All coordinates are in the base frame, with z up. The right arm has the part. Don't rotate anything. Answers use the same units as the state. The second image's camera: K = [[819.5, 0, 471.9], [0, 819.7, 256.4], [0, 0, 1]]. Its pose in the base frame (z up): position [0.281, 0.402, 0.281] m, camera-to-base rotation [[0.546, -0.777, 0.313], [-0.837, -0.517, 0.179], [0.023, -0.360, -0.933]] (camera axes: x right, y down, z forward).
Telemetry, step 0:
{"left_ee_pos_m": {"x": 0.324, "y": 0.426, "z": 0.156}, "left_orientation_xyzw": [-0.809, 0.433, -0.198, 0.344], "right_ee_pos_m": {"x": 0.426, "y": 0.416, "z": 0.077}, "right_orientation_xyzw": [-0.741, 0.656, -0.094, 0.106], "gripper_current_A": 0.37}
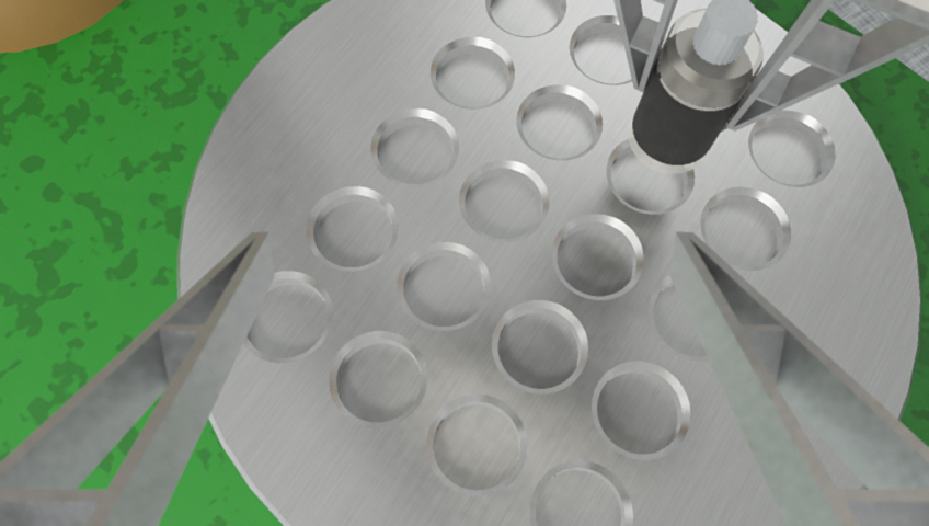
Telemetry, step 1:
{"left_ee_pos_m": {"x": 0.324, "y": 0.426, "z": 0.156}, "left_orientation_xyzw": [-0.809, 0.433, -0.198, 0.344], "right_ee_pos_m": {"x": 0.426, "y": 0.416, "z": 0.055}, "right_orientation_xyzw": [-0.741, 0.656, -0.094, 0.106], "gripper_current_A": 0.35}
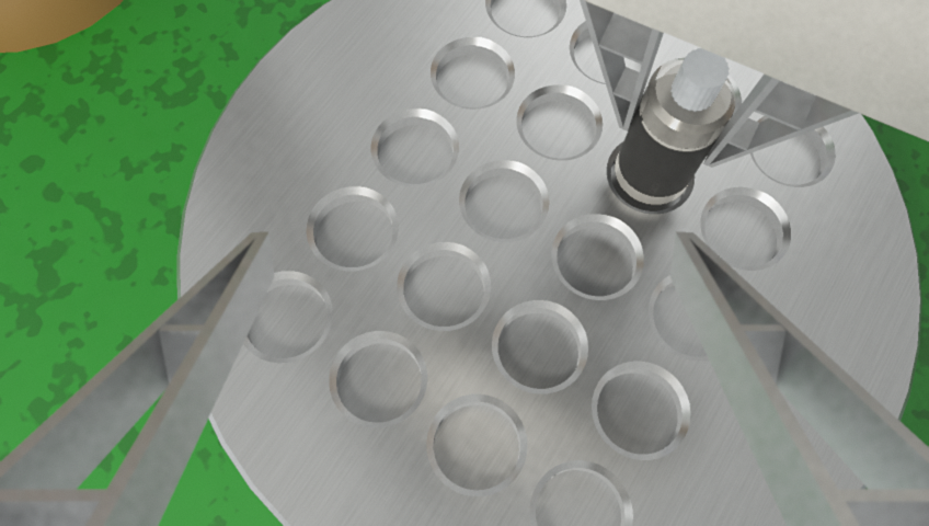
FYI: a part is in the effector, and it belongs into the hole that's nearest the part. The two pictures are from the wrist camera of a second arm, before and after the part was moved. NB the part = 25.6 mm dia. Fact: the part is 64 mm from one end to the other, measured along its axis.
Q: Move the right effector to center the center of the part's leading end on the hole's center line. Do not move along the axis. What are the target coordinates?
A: {"x": 0.426, "y": 0.416, "z": 0.055}
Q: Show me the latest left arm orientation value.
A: [-0.809, 0.433, -0.198, 0.344]
